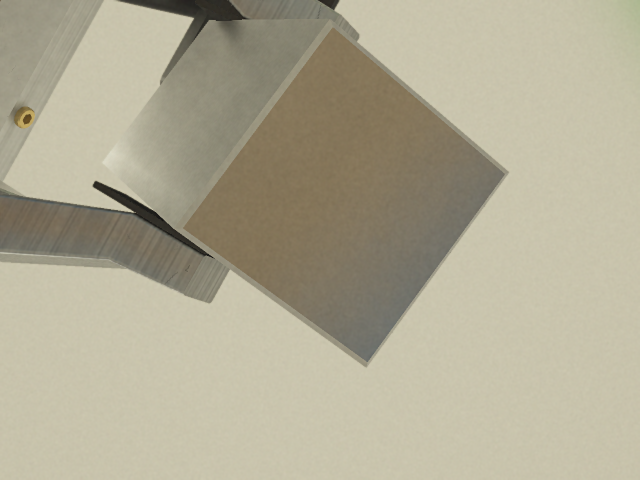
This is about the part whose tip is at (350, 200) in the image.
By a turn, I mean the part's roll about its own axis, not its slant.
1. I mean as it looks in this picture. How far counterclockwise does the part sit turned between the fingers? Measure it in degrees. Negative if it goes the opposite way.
-8
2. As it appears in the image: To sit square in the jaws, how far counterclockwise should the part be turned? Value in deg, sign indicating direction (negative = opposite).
8
